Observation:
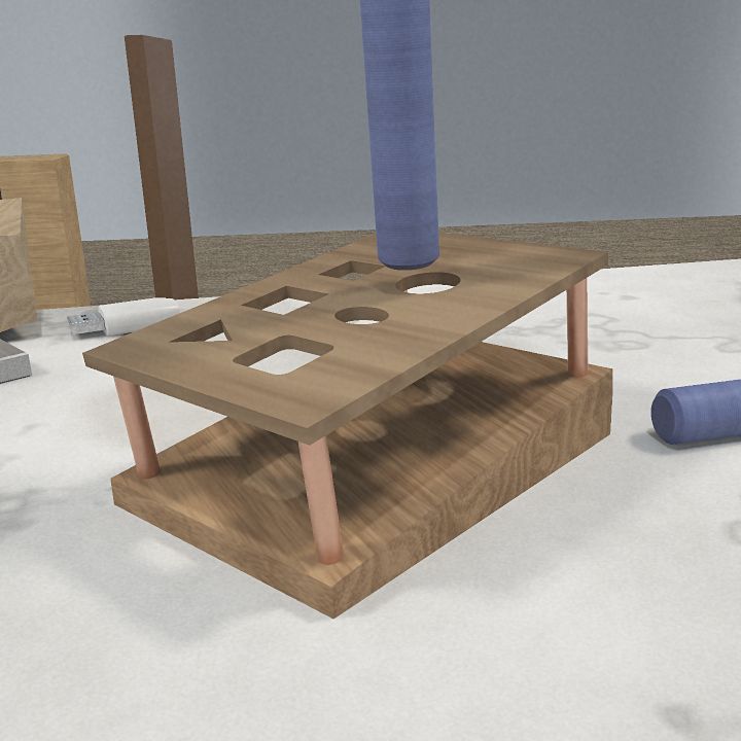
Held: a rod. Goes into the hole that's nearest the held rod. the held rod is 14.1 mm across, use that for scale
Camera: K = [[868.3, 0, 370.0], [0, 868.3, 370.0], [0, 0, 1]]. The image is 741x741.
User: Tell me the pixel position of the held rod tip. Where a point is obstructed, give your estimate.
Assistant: [408, 262]
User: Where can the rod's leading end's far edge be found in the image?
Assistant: [408, 255]
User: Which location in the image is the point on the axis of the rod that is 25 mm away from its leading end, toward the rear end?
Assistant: [402, 152]
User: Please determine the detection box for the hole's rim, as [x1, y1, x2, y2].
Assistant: [395, 272, 460, 293]
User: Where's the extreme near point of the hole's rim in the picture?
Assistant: [429, 293]
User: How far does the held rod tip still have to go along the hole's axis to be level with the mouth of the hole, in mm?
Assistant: 5.6 mm
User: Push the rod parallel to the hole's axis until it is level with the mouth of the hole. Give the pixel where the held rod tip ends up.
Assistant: [411, 285]
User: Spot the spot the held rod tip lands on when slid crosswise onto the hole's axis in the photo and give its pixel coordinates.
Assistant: [425, 259]
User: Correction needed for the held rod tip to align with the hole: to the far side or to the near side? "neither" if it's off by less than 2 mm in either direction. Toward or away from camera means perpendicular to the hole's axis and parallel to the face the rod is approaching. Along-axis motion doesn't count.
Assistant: neither
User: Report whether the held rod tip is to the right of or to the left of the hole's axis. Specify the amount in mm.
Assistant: 3.9 mm left
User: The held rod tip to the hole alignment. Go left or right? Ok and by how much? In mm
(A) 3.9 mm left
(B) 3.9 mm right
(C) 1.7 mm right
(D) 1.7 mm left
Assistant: B
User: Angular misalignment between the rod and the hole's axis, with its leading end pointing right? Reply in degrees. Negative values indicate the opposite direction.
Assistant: -2
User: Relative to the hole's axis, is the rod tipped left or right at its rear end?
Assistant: right
